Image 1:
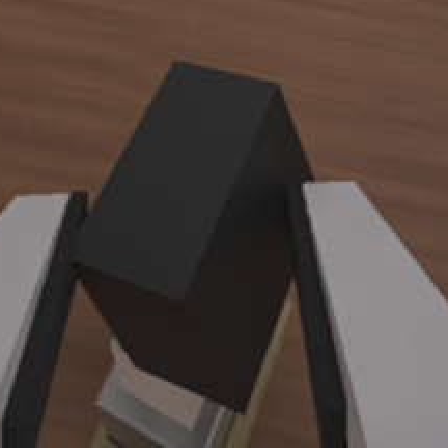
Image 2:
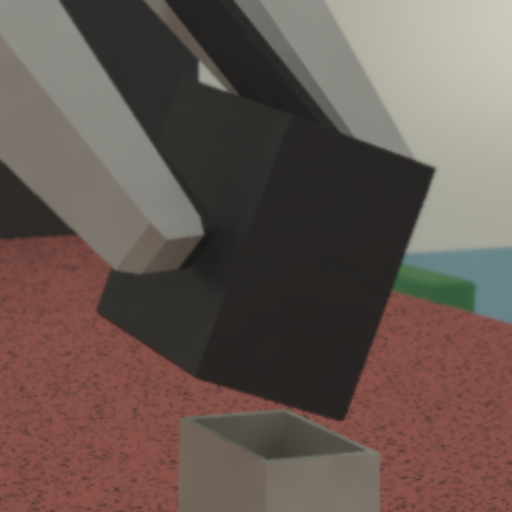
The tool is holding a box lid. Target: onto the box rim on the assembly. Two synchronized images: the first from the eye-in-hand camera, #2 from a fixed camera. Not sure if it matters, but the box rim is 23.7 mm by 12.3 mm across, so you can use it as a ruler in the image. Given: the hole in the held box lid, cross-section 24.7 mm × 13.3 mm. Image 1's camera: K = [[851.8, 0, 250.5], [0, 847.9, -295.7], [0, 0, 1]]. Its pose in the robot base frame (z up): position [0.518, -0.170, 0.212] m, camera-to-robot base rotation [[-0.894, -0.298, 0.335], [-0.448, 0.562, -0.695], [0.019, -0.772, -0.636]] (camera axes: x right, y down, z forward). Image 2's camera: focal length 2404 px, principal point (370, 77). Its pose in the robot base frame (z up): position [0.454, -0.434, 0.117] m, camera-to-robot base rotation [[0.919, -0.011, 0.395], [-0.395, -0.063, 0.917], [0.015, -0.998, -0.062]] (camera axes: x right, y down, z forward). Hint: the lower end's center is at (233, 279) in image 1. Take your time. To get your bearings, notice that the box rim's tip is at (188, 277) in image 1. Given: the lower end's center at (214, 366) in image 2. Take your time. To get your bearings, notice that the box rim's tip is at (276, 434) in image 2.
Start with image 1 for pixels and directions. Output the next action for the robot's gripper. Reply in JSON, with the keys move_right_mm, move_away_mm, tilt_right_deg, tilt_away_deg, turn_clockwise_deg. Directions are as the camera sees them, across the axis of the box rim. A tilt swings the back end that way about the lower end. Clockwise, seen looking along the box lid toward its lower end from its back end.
{"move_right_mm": -6.6, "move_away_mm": 2.9, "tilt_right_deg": 15, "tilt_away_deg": -13, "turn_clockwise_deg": 1}
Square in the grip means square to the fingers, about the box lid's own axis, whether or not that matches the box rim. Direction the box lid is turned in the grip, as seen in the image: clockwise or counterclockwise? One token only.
clockwise
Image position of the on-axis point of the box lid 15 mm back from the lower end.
(203, 217)
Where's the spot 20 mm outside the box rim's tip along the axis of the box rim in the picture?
(183, 226)
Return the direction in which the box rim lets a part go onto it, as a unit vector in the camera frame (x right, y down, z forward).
[-0.02, 0.77, 0.64]
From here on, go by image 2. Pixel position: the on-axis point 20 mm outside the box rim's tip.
(279, 242)
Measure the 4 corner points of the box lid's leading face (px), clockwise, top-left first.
(94, 312), (231, 355), (343, 423), (194, 378)
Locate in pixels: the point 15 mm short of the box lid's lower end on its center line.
(265, 227)
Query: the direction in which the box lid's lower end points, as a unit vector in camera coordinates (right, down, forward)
[-0.34, 0.94, -0.03]
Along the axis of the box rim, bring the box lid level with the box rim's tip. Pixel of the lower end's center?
(213, 441)
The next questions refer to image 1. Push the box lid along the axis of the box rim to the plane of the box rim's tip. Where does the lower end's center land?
(233, 297)
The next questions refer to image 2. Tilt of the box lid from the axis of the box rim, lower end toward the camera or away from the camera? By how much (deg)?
4 degrees toward
